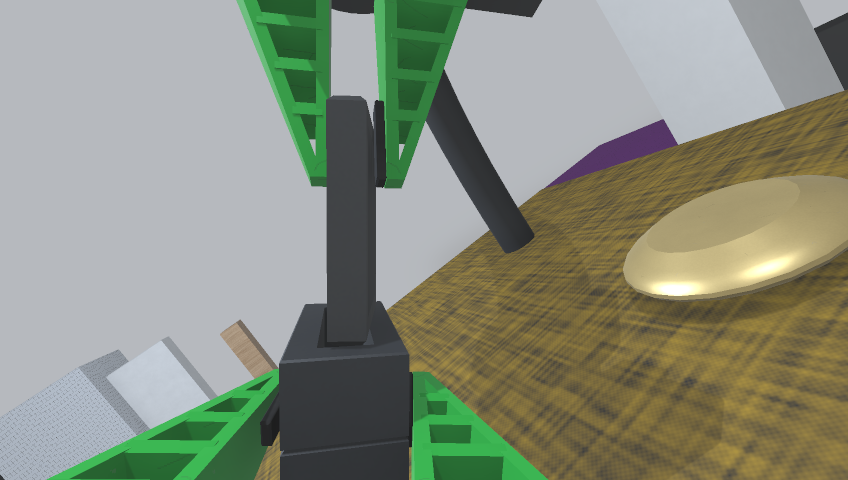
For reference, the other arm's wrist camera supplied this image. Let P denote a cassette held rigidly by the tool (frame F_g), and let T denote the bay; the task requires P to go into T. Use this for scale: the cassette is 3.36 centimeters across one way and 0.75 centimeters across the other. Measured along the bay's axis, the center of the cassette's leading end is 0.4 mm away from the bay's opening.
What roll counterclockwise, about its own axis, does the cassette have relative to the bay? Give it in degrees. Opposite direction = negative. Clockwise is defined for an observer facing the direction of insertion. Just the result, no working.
-8

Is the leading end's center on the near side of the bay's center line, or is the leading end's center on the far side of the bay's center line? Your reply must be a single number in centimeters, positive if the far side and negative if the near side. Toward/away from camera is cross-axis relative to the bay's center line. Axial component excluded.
-0.4

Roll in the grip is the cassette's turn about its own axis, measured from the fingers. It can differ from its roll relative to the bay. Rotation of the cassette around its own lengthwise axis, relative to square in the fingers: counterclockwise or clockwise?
clockwise
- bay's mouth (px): (344, 322)
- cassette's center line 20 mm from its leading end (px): (355, 240)
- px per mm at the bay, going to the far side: 1.0
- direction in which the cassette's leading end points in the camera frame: [-0.01, 1.00, 0.04]
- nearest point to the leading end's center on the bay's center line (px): (344, 320)
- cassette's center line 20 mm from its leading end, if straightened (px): (355, 240)
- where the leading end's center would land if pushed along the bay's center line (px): (356, 326)
